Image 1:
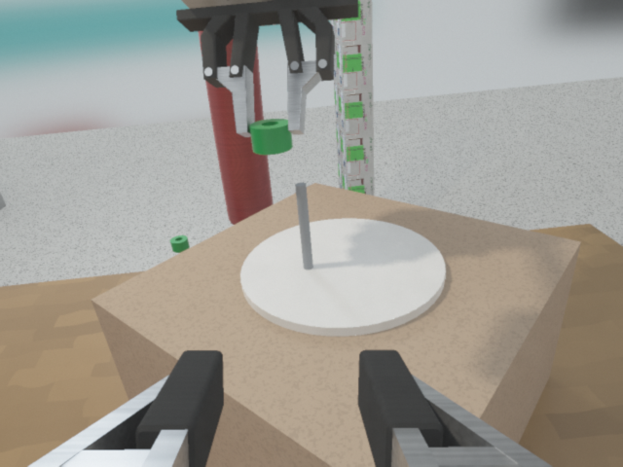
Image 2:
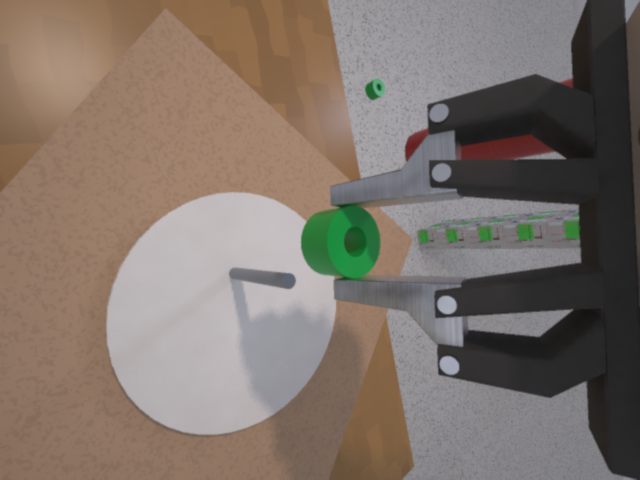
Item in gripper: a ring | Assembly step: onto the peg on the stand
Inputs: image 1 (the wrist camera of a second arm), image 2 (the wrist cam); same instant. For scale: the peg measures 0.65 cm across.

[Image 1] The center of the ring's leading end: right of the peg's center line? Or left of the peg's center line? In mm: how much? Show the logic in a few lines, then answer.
Leading end at x=273, y=148, peg at x=300, y=184
Gap along the axis ≈ 20.9 mm
Pushed straight on, it lands at x=277, y=182
Its miss has a component of 23.2 px left
Scale that way ≈ 1.68 px/mm
Offset = 23.2 / 1.68 = 13.8 mm
Answer: left, 13.8 mm
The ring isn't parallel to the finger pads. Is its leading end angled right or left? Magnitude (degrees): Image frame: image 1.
0°
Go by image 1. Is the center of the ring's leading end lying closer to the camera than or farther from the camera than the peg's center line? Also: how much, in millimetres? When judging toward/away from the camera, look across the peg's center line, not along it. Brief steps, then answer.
Image 1: leading end at x=273, y=148, peg at x=300, y=184
Image 2: leading end at x=327, y=242, peg at x=289, y=281
Let g be the gap along the axis, d the offset away from image 1's camera, and s the offset to the right in image 1
s ≈ -13.8 mm
In image 1 it looks 21.9 mm out along the axis: 0.93 g + 0.36 d + 0.01 s = 21.9
In image 2 it looks 11.4 mm out along the axis: 0.52 g + 0.77 d + 0.35 s = 11.4
Solving: g = 21.0 mm, d = 6.9 mm
Answer: farther, 6.9 mm
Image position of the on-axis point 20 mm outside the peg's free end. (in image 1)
x=297, y=151
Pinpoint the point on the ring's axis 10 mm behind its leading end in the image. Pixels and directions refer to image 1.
x=270, y=131
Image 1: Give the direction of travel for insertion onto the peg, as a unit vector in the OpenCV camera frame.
[0.08, 0.88, 0.47]
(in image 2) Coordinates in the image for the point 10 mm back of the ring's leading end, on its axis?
x=345, y=242
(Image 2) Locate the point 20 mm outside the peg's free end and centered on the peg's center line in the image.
x=318, y=285
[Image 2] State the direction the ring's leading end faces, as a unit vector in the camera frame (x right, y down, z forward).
[-0.59, 0.03, 0.81]
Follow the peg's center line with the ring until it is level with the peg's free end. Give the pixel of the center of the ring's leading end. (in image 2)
x=295, y=243
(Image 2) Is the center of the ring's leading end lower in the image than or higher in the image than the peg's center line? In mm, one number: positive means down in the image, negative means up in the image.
-15.2
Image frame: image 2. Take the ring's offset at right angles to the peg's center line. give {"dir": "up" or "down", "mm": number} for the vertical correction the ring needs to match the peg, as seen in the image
{"dir": "down", "mm": 15.2}
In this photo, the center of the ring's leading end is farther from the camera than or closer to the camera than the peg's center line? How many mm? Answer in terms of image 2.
farther, 2.3 mm
